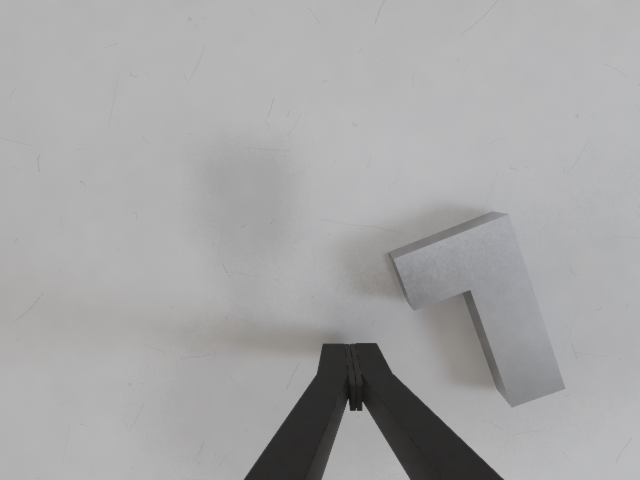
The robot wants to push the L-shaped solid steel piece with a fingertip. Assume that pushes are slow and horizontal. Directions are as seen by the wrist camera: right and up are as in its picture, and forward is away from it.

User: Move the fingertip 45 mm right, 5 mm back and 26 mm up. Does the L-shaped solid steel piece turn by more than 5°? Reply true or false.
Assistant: true

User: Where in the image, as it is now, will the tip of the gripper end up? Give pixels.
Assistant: [465, 292]
